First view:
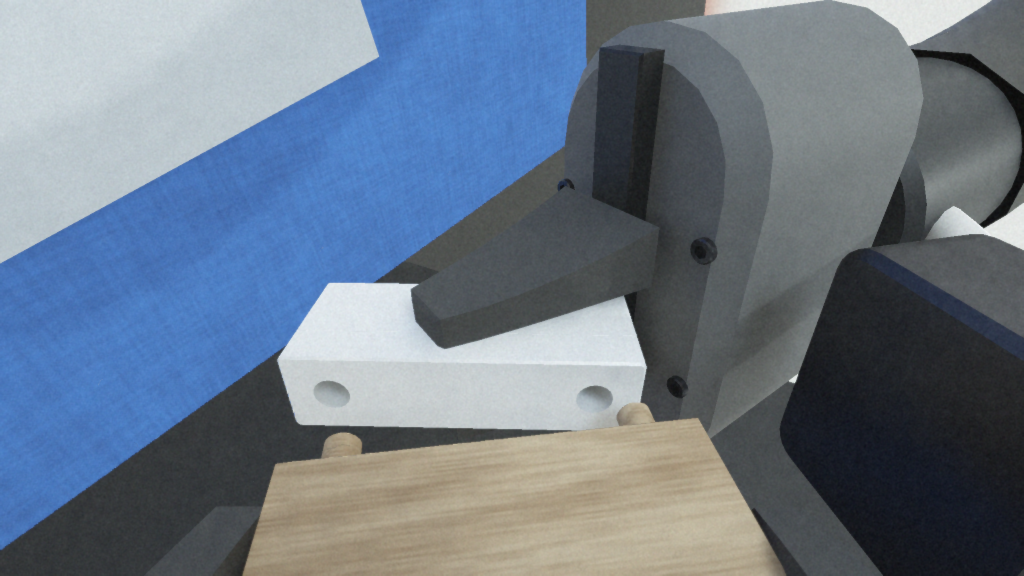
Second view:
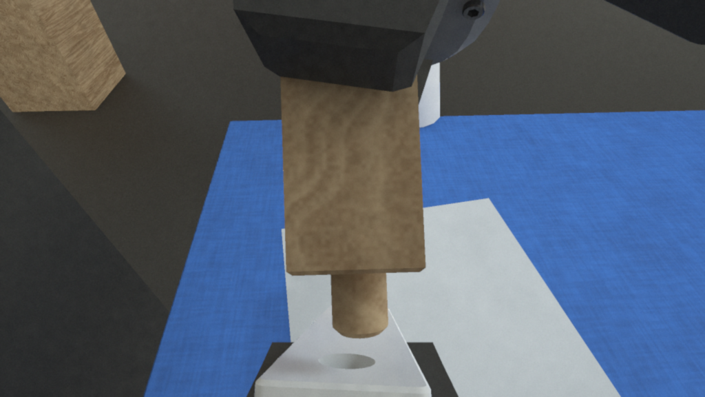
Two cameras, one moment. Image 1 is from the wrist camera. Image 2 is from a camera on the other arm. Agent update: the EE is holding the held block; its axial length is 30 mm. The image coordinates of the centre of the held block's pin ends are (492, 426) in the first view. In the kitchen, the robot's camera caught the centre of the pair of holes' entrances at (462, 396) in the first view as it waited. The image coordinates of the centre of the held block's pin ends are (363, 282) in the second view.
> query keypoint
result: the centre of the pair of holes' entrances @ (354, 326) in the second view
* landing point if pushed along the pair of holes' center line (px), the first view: (495, 391)

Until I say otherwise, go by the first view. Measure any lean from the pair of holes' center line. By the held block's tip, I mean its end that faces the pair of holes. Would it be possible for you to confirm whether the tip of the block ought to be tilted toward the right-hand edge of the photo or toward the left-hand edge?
It ought to be tilted toward the right-hand edge.

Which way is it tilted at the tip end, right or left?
left
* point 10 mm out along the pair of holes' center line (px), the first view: (455, 442)
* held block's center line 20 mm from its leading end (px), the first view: (509, 554)
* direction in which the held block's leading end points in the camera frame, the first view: [-0.14, -0.56, 0.81]
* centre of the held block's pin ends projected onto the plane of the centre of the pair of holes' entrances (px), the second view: (361, 332)
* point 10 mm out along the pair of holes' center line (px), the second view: (356, 267)

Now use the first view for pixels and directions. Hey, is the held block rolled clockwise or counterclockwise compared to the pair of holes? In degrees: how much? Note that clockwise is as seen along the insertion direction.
0 degrees

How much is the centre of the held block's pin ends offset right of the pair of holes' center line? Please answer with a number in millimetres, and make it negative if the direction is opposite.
5.4

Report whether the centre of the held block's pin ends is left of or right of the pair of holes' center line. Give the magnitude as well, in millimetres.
right, 5.4 mm

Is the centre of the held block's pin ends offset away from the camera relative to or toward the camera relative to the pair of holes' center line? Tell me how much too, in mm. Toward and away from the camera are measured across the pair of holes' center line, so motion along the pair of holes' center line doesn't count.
toward, 2.0 mm

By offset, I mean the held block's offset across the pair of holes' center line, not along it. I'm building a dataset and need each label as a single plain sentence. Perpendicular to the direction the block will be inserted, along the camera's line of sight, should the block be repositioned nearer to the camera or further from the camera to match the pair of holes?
It should be repositioned further from the camera.

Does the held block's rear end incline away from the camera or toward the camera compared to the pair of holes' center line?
away

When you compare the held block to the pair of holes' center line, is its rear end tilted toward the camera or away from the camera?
away
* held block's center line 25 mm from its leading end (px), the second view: (357, 130)

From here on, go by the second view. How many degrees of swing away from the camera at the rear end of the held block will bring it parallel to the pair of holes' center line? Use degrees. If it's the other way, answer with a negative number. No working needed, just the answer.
9
